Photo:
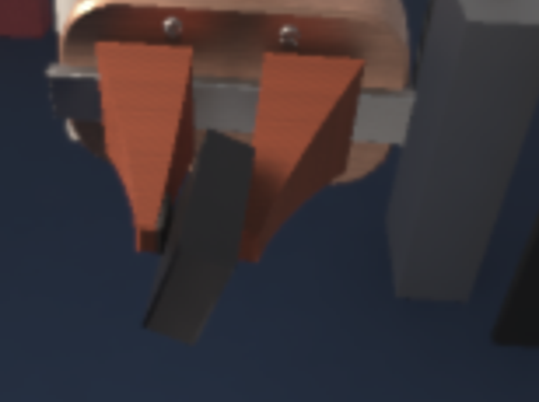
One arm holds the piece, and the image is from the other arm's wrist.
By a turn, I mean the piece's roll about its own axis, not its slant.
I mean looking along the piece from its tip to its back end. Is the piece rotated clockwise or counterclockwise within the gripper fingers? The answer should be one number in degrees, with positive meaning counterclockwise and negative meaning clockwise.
-20
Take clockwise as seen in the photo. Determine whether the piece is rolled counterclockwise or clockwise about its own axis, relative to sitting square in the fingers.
Clockwise
